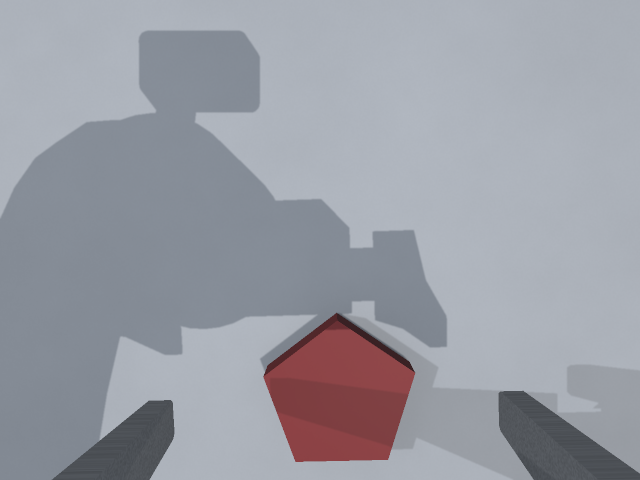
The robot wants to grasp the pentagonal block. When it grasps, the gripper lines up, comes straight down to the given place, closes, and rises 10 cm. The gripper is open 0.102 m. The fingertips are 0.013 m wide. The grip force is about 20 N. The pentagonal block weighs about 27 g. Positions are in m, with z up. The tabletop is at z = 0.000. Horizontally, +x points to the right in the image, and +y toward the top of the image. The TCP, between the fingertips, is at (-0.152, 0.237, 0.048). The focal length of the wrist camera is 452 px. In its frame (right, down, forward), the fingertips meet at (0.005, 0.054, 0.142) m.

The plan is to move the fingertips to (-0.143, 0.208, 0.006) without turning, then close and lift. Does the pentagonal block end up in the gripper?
Yes.

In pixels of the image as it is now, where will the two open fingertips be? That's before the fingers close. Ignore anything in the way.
(232, 438) and (480, 432)

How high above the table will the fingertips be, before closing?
0.006 m

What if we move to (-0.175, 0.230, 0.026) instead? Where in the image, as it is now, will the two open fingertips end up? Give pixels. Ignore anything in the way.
(132, 407) and (410, 400)

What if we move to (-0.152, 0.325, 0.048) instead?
(166, 134) and (507, 121)

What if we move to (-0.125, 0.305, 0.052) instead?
(253, 201) and (602, 188)

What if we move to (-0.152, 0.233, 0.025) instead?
(195, 398) and (474, 391)
